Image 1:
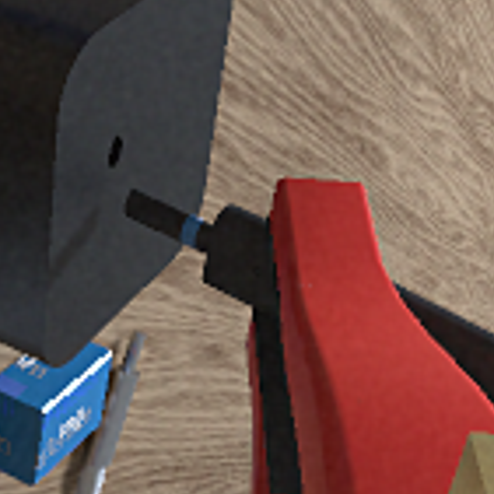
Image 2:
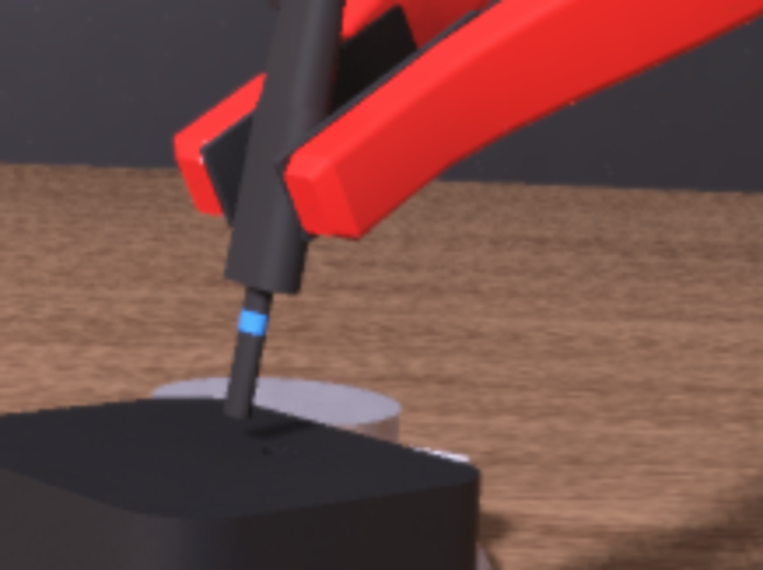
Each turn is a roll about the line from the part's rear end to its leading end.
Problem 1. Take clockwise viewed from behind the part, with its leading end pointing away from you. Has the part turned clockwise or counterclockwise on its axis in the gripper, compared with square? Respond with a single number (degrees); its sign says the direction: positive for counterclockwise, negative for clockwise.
-10
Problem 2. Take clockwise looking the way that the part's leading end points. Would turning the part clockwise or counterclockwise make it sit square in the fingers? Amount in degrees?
Counterclockwise, 10°
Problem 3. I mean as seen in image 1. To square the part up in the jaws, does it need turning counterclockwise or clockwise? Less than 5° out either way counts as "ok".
Counterclockwise
